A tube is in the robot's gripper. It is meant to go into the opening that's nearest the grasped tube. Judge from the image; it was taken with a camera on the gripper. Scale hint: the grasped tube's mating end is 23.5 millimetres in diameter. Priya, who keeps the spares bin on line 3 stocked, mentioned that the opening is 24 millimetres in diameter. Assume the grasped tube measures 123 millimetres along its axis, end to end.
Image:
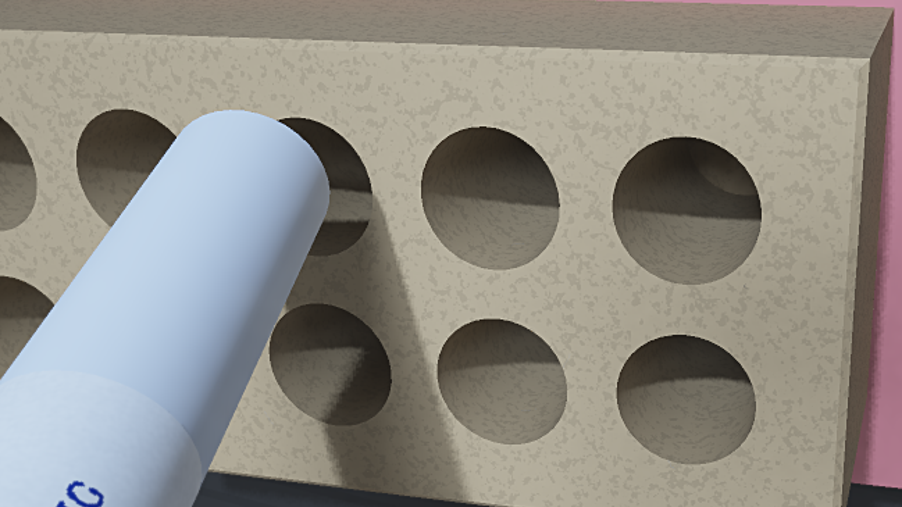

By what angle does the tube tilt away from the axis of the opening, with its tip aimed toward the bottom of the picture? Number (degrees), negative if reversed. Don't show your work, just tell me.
-19
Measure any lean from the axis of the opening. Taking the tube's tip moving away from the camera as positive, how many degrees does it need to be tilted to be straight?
-5°
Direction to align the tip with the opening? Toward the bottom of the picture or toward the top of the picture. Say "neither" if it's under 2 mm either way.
Down
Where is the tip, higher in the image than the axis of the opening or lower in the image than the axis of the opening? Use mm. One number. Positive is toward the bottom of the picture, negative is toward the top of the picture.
-5.0
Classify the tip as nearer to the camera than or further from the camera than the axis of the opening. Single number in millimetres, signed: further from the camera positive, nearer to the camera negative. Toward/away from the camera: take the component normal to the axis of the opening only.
-5.4
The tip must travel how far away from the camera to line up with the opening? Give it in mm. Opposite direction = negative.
5.4
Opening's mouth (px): (307, 188)
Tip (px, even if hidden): (252, 178)
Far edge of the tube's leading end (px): (199, 206)
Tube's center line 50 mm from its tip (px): (129, 389)
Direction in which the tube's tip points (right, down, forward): [0.01, -0.62, 0.79]
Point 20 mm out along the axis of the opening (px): (240, 221)
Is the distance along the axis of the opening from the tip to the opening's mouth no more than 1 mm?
No
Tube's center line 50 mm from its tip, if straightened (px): (8, 288)
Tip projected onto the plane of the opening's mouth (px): (316, 149)
